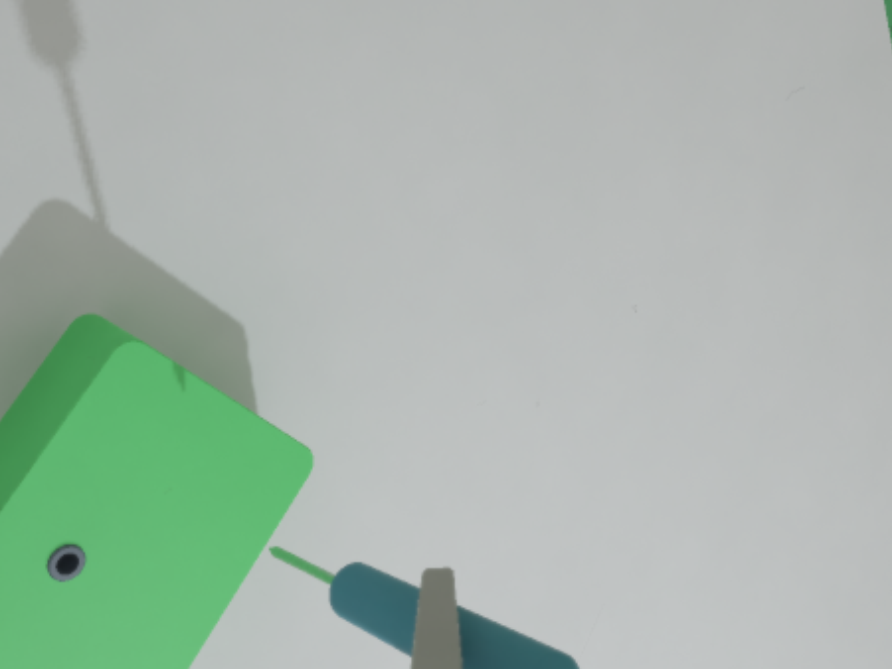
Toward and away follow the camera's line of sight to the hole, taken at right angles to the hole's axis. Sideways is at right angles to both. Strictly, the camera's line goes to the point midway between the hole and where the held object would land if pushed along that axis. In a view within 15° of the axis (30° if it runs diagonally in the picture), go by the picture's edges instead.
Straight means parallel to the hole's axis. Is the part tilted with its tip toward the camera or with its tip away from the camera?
It's tilted 10° with its tip away from the camera.
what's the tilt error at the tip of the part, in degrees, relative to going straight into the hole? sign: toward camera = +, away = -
-10°
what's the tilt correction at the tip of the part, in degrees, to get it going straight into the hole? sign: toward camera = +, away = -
+10°
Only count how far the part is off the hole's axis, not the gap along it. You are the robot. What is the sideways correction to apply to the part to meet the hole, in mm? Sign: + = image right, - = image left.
-32.0 mm
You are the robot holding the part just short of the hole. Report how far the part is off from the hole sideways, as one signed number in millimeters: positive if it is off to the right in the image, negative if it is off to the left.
+32.0 mm
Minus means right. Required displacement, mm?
32.0 mm
